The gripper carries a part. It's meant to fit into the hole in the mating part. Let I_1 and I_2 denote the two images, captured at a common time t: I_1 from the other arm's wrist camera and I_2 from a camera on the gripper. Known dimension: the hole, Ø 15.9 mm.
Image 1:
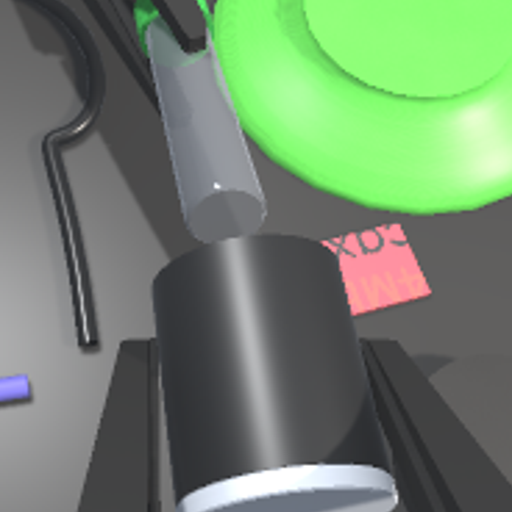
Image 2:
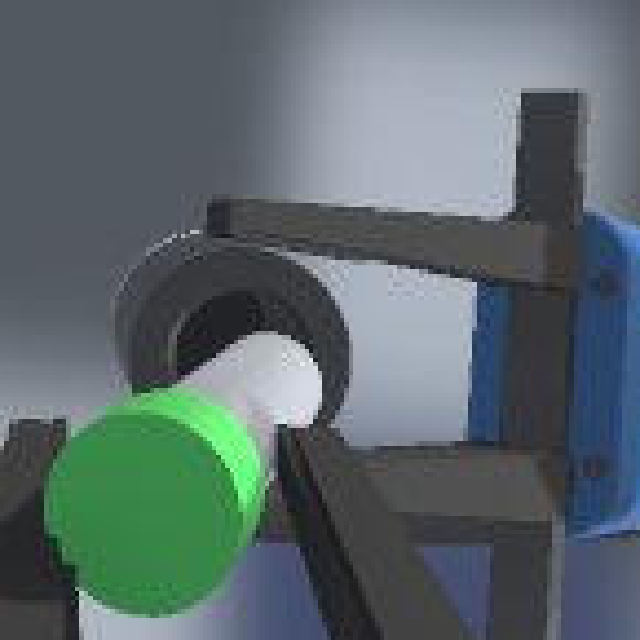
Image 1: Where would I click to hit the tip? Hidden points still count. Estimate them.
(226, 218)

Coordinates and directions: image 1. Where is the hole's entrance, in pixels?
(245, 280)

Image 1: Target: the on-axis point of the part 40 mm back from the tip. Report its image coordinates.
(187, 72)

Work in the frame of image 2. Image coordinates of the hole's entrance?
(240, 359)

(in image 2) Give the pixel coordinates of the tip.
(269, 385)

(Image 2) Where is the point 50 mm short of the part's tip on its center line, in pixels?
(180, 474)

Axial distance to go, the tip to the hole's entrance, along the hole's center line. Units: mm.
9 mm

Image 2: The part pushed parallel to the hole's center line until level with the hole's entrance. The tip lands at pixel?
(255, 372)

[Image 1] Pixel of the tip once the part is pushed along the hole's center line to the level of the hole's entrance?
(236, 275)

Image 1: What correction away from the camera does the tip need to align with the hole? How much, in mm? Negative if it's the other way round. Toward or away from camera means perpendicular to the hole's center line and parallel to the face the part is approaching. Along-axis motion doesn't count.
2

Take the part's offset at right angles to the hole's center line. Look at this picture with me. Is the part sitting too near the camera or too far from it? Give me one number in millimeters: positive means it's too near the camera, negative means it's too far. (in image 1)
+2 mm

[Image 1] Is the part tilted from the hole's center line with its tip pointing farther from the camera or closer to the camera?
closer

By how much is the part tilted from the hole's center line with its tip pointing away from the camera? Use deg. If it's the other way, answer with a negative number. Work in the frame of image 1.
-18

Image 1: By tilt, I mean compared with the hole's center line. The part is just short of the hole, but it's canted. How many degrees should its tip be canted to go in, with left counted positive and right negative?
+4°

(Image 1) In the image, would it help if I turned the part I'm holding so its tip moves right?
No

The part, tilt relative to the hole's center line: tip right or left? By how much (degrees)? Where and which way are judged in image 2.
right, 18°

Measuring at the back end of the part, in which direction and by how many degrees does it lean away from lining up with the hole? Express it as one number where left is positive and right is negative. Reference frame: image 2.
+18°
